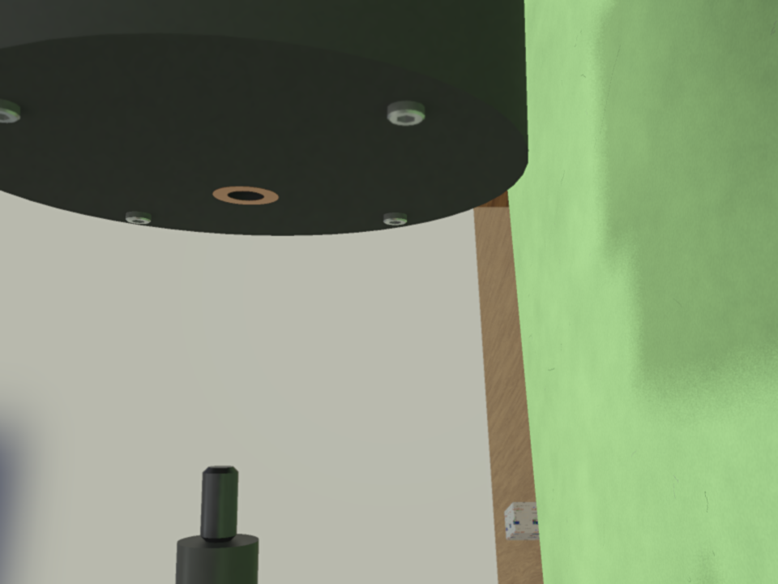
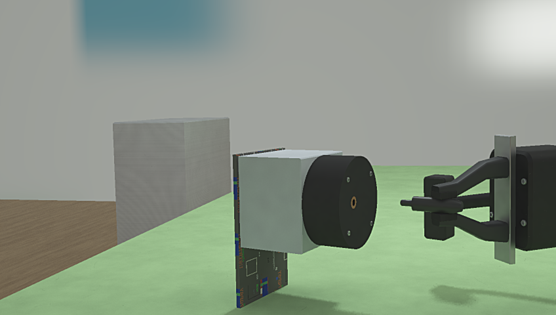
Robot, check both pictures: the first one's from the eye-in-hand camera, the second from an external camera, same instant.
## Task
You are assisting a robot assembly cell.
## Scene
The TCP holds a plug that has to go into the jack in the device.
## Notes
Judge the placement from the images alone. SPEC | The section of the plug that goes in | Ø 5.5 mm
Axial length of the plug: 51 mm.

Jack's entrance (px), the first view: [245, 195]
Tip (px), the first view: [220, 466]
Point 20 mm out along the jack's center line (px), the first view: [242, 317]
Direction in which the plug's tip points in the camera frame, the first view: [0.00, -0.99, 0.14]
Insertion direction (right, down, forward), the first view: [0.00, -0.99, 0.14]
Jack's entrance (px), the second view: [353, 202]
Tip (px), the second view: [400, 202]
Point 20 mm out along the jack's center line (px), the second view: [375, 204]
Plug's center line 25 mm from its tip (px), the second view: [430, 204]
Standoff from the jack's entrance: 43 mm
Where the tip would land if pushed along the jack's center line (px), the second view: [353, 199]
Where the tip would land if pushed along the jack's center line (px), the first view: [229, 195]
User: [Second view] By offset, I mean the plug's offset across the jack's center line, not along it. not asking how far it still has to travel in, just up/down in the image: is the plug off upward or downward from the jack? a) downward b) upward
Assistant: b
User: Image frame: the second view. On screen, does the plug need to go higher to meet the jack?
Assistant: No
